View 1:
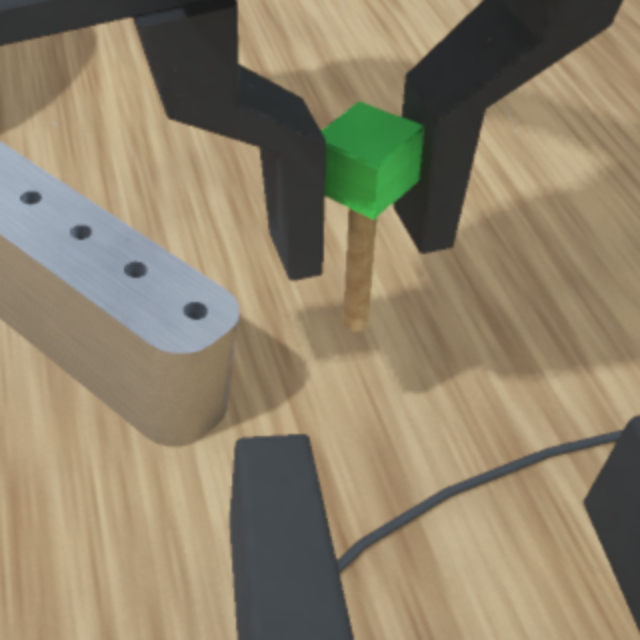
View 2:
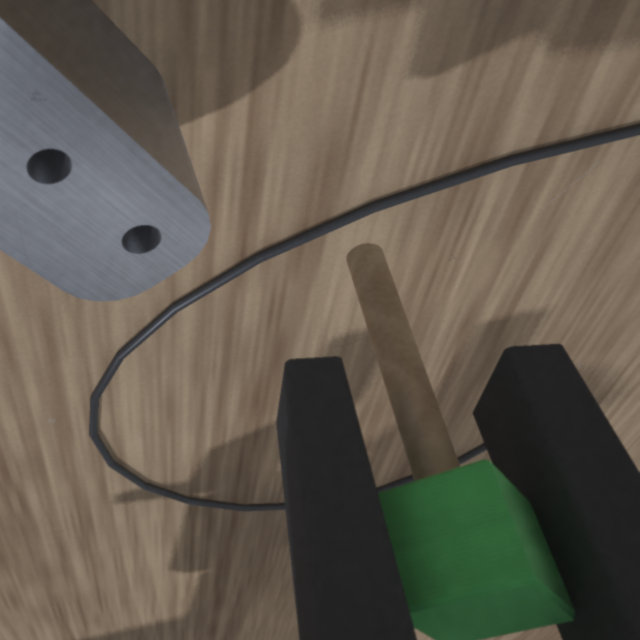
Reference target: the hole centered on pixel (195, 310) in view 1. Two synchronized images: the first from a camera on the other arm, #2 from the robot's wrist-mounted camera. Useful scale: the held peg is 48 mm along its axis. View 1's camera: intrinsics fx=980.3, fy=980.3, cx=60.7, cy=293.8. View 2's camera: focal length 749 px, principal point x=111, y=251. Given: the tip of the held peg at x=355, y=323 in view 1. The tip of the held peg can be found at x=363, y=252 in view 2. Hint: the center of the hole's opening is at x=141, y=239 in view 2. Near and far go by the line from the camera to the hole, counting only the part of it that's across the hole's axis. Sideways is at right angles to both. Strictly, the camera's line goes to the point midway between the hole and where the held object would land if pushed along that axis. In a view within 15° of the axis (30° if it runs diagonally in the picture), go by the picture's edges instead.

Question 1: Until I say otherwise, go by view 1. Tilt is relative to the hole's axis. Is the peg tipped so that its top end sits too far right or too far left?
left
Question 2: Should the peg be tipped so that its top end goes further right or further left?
right
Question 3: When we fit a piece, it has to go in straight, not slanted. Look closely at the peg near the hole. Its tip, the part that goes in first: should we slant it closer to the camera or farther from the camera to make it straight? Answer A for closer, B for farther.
A
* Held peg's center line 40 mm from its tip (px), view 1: x=365, y=167
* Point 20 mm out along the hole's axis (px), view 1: x=201, y=237
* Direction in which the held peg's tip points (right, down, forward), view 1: [0.17, 0.70, 0.70]
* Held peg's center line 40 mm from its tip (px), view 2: x=458, y=537
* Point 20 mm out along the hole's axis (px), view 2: x=171, y=366
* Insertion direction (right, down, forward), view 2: [-0.14, -0.71, 0.69]
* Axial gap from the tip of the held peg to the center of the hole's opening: 0.4 mm
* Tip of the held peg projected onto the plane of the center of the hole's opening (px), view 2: x=362, y=250
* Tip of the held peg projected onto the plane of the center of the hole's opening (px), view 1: x=355, y=325
